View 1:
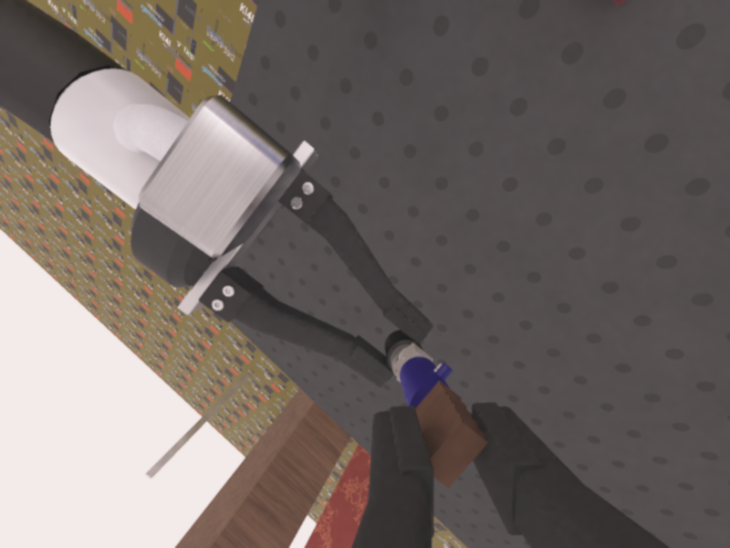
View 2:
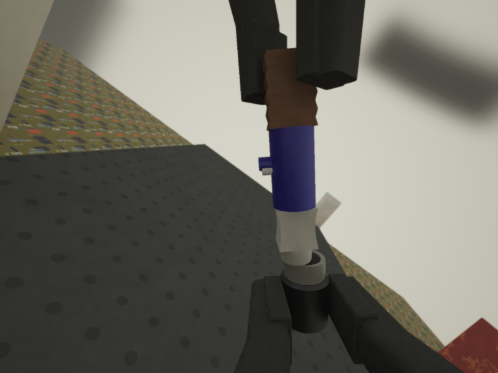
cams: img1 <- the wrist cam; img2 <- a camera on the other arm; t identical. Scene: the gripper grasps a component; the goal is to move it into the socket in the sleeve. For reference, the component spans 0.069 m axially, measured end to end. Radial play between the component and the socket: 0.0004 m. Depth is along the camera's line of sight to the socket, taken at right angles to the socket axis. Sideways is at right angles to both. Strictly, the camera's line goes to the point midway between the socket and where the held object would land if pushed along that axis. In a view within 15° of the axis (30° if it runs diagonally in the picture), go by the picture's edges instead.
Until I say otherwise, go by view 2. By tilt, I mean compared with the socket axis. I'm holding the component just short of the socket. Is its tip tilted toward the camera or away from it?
Away from the camera.

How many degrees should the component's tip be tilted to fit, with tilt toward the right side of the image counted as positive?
-2.0°

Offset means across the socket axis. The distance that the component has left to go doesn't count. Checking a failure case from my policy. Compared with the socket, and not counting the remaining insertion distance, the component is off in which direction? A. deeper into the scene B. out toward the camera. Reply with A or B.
B

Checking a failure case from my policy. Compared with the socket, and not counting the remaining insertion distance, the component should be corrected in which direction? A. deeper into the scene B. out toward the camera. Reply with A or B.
A
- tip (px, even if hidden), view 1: (410,358)
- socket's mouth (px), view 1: (408,365)
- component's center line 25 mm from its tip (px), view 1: (421,380)
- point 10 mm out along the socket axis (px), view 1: (412,375)
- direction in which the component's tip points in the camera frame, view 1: [0.00, -0.06, 1.00]
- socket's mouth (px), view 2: (304,256)
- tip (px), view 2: (296,257)
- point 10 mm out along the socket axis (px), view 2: (304,231)
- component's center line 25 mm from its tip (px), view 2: (293,192)
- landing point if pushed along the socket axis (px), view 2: (296,259)
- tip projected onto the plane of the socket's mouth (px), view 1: (410,357)
